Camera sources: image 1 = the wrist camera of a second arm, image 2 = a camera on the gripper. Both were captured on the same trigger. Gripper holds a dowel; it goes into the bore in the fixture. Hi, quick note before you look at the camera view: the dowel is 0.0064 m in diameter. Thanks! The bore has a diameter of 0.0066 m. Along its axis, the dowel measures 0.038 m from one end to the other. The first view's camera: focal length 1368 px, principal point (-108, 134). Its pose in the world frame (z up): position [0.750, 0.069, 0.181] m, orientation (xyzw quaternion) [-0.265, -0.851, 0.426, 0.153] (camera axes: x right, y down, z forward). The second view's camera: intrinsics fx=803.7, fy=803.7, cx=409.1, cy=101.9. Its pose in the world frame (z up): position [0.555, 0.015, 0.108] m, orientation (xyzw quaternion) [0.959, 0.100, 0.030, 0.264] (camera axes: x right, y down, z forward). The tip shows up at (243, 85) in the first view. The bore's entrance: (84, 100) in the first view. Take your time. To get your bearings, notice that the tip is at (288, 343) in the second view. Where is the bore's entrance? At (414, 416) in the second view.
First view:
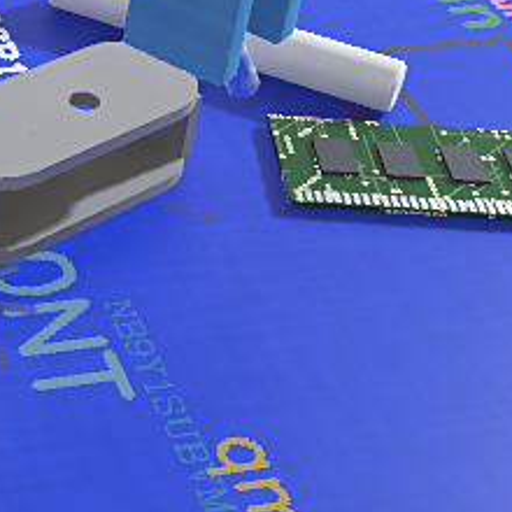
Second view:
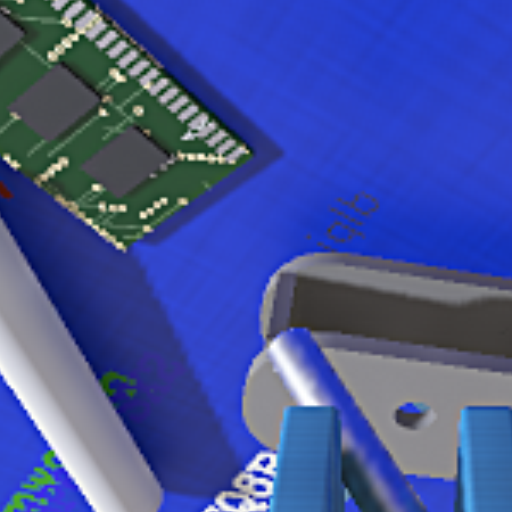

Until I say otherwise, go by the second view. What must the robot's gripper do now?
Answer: Swing the dowel's tail end 33° left and 4° closer to the camera, pivoting on its tip. Shift the dowel 19.4 mm right and 23.8 mm farther from the camera. Then guide it straight in.
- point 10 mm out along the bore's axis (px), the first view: (90, 60)
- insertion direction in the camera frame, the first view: [-0.03, 0.81, 0.59]
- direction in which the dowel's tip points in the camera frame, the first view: [0.41, 0.49, 0.77]
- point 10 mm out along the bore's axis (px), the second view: (415, 472)
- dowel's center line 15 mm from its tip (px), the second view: (341, 428)
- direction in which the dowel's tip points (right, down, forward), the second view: [-0.54, -0.51, 0.67]
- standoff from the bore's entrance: 7.7 mm
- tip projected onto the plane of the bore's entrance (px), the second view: (294, 302)
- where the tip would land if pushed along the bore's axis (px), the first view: (236, 116)
